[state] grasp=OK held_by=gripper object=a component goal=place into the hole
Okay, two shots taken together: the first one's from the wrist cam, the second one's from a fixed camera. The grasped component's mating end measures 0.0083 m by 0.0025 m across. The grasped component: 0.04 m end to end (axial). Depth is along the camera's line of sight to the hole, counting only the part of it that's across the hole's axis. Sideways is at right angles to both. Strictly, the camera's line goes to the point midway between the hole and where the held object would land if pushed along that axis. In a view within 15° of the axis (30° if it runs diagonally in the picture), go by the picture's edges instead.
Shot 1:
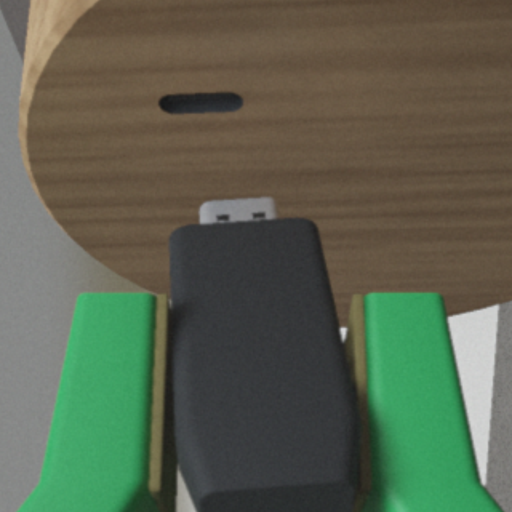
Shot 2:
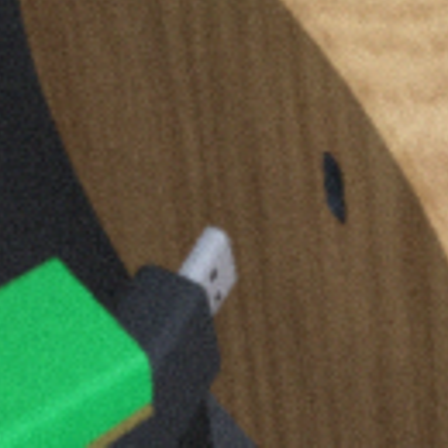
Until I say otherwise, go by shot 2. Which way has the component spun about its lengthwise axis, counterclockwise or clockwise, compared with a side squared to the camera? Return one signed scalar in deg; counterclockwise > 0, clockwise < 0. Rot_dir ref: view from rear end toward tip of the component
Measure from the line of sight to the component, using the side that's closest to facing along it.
23

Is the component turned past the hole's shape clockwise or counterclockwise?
clockwise

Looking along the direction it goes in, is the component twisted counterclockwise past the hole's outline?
No.

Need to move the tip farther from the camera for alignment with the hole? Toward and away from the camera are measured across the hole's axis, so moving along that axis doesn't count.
no

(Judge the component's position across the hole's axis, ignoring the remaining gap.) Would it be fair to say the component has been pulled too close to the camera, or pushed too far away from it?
pushed

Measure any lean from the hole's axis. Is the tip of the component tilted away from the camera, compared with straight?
Yes
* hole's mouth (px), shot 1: (200, 103)
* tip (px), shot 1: (239, 208)
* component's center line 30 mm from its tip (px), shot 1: (265, 417)
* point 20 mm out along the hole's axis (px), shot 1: (196, 272)
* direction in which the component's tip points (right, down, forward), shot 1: [-0.09, -0.73, 0.67]
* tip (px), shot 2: (221, 252)
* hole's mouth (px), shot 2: (334, 187)
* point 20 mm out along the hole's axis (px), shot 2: (157, 307)
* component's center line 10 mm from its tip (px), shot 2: (166, 341)
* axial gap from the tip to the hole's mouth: 10.5 mm
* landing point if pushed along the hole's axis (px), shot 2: (311, 192)
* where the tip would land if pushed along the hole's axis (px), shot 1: (239, 124)
